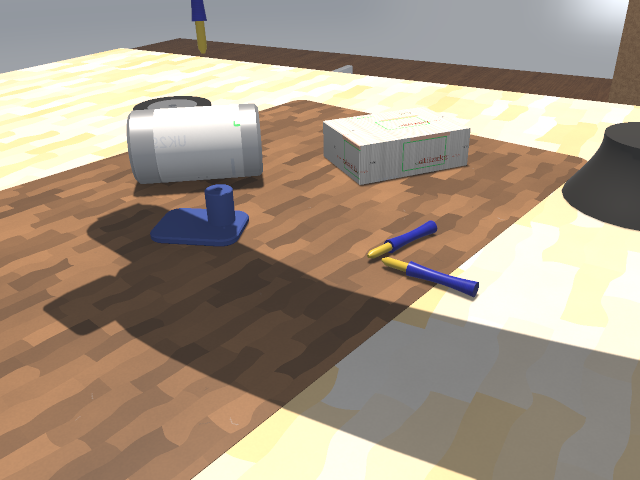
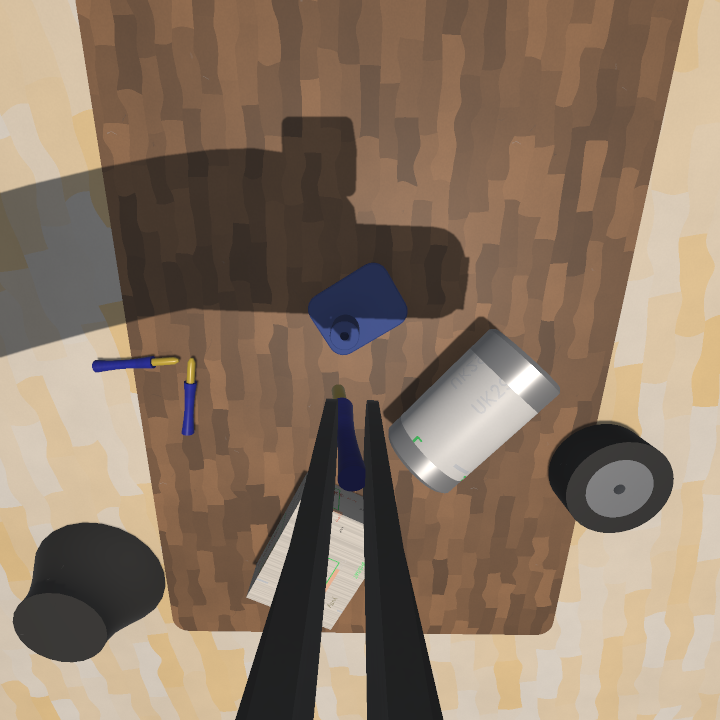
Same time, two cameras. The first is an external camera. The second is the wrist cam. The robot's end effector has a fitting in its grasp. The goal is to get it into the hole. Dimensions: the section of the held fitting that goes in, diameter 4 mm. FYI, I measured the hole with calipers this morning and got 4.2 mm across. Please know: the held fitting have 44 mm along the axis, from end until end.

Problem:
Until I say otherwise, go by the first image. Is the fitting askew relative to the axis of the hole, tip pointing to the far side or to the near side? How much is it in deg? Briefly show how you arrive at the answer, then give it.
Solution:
If it were straight, the fitting would be seen about 80° from end-on
It's seen about 89° from end-on
Its tail end leans 89 - 80 = 9° to the far side, so its tip points to the near side
Answer: 9° to the near side
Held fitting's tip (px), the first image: (203, 53)
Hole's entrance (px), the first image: (218, 189)
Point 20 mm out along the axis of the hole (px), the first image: (214, 150)
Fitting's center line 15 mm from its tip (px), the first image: (198, 17)
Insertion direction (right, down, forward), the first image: [0.02, 0.88, 0.47]
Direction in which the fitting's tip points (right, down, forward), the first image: [0.06, 0.94, 0.33]
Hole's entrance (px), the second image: (344, 336)
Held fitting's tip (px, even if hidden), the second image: (337, 386)
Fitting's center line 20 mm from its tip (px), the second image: (343, 420)
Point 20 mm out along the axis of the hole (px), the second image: (342, 347)
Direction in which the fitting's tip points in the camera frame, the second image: [-0.13, -0.38, 0.92]
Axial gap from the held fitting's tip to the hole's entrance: 65.1 mm
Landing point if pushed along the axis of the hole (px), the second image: (344, 336)
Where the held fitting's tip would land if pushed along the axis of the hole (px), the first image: (218, 189)

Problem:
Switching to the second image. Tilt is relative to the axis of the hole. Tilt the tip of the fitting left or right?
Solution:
Right

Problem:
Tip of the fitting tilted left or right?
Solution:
Left
